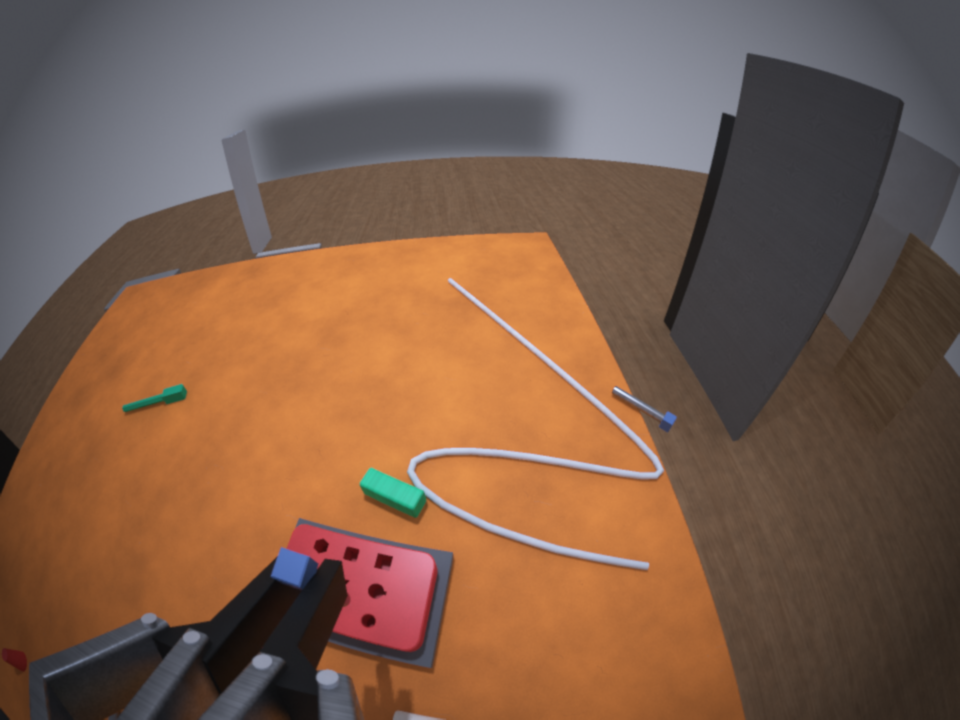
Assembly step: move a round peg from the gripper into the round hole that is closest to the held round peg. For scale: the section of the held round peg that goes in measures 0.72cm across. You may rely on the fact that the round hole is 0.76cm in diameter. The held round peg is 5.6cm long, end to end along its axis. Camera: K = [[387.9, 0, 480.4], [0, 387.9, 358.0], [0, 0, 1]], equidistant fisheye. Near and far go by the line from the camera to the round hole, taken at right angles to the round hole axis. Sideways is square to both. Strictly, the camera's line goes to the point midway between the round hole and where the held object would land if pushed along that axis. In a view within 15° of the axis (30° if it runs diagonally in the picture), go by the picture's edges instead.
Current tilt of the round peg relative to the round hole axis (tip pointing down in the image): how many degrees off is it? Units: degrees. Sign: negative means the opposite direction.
-1

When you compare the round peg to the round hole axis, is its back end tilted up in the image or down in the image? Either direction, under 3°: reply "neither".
neither

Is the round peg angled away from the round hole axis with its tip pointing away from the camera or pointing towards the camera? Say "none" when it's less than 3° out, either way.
none

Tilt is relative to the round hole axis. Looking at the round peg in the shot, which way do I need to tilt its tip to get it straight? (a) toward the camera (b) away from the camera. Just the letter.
a

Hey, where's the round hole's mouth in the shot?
[368, 620]

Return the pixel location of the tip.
[342, 599]

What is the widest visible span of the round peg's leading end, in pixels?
14 px

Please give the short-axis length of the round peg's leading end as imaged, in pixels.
14 px

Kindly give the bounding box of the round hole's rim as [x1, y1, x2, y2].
[361, 614, 375, 627]

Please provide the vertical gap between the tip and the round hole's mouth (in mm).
46 mm

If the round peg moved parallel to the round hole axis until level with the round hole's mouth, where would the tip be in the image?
[370, 615]

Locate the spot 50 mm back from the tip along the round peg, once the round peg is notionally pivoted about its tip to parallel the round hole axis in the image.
[293, 566]
